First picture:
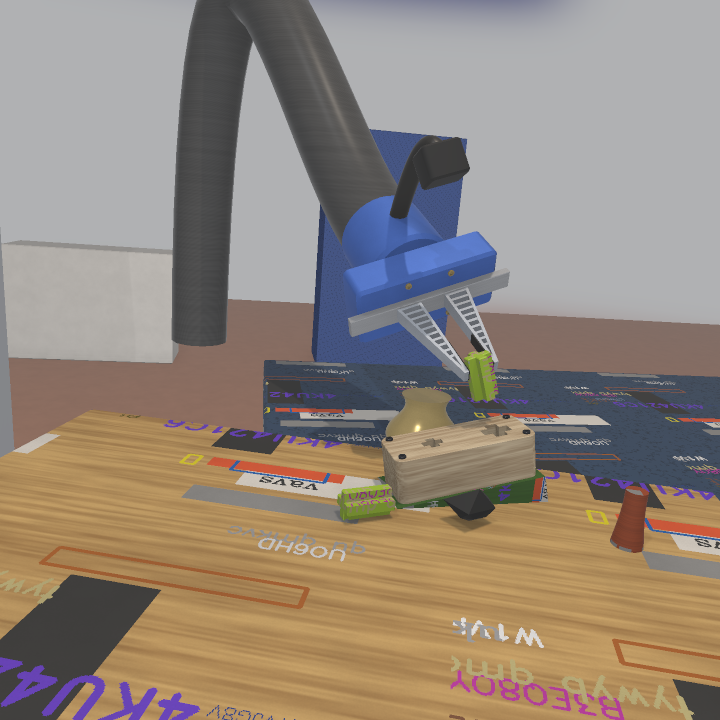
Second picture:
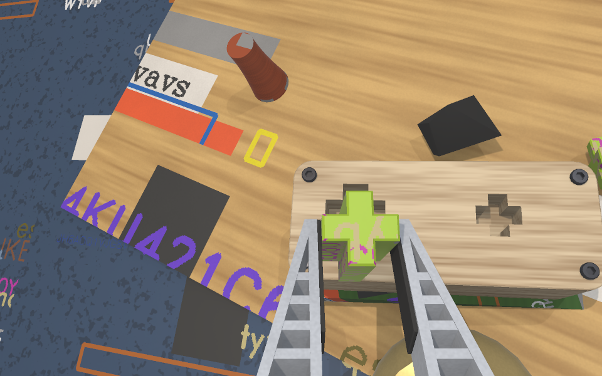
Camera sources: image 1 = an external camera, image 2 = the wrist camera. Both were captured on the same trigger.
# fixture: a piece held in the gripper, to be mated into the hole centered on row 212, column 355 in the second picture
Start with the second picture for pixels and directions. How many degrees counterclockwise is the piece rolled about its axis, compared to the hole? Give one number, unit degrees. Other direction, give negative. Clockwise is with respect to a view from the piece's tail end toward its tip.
3.3
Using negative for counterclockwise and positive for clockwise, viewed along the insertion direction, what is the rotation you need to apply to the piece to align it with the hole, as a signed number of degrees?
+3.3°
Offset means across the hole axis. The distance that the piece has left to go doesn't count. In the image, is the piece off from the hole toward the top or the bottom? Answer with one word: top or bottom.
bottom
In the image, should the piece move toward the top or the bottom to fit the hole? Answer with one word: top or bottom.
top
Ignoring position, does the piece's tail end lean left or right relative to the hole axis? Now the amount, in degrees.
8.4 degrees right
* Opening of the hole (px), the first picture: (495, 430)
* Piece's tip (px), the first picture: (485, 396)
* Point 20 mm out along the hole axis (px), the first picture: (494, 402)
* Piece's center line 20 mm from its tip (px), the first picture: (480, 369)
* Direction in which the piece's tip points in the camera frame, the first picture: [0.24, 0.92, 0.31]
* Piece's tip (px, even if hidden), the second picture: (348, 250)
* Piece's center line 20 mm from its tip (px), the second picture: (355, 236)
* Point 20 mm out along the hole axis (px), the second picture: (352, 194)
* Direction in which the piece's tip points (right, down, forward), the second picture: [0.00, 0.29, 0.96]
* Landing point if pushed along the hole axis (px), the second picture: (351, 261)
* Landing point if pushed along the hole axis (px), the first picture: (486, 421)
